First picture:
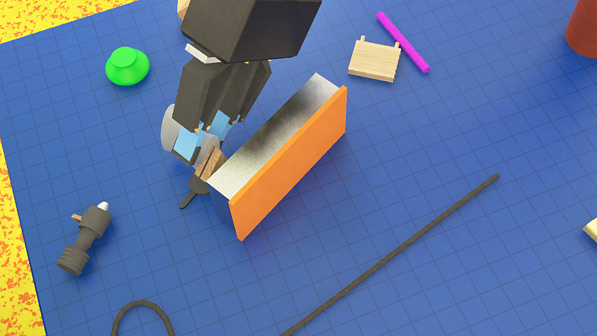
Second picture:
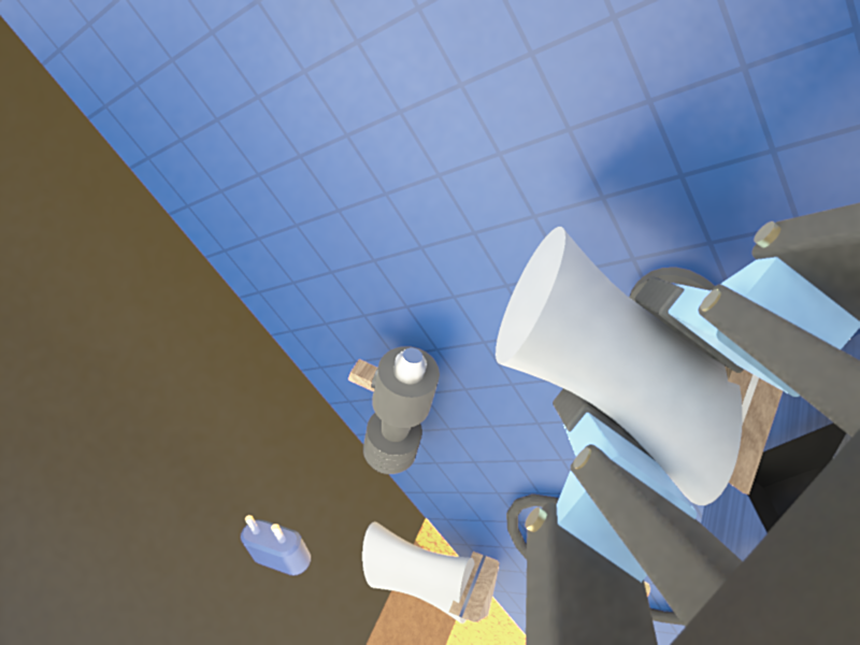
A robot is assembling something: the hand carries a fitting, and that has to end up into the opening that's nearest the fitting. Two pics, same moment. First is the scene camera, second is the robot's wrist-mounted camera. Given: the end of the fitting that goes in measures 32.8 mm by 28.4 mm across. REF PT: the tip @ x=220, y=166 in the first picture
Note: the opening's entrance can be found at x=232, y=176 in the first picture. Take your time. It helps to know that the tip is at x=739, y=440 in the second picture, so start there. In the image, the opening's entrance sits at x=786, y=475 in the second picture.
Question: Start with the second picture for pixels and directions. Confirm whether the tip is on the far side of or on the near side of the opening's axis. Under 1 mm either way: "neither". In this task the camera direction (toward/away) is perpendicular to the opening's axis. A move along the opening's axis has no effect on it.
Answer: neither
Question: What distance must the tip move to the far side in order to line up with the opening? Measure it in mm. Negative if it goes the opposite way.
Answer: 0.2
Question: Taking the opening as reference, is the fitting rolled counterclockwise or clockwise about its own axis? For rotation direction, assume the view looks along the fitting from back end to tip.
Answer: Counterclockwise
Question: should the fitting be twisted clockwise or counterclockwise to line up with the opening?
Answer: clockwise
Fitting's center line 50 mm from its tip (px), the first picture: x=179, y=135
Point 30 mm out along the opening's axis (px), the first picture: x=207, y=156
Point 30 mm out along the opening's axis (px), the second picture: x=690, y=404
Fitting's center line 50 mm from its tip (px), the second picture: x=573, y=318
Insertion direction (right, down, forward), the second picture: [0.81, 0.58, 0.11]
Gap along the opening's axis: 14.9 mm
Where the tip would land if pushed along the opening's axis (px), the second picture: x=787, y=476
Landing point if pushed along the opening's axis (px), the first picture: x=232, y=175
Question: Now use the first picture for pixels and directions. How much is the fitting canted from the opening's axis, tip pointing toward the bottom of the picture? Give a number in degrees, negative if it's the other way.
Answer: 0
